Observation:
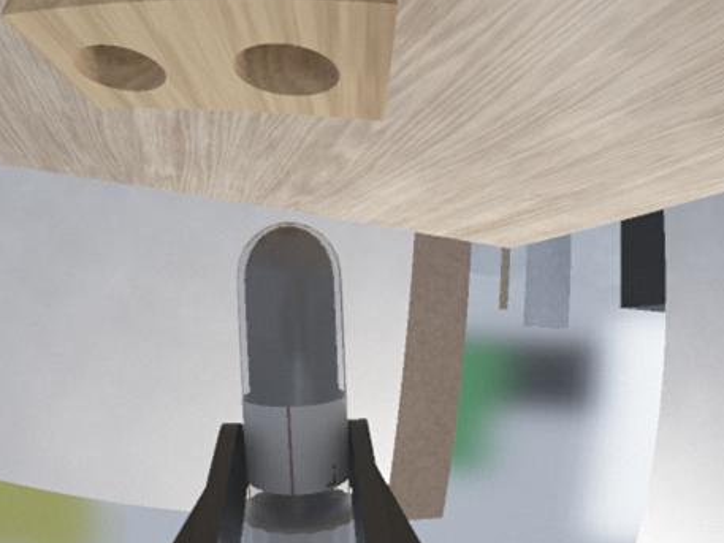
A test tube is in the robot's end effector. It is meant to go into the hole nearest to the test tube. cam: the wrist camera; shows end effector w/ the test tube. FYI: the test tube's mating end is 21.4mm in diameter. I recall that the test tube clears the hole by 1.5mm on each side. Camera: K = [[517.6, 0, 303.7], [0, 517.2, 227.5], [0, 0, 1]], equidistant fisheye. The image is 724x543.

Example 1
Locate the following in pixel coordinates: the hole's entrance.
[285, 71]

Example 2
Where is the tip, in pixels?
[286, 223]

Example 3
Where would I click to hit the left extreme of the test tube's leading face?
[276, 223]

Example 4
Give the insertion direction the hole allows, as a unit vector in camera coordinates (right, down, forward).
[0.11, -0.97, 0.20]

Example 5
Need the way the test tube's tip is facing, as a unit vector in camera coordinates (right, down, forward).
[-0.04, -0.99, 0.12]

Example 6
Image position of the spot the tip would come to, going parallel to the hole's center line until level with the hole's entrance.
[305, 73]

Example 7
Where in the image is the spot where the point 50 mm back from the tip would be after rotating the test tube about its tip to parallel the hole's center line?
[258, 466]

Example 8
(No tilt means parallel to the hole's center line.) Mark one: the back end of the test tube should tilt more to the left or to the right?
left

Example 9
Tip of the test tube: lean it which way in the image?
Right

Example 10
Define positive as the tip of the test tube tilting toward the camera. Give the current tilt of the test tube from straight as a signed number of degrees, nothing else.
4
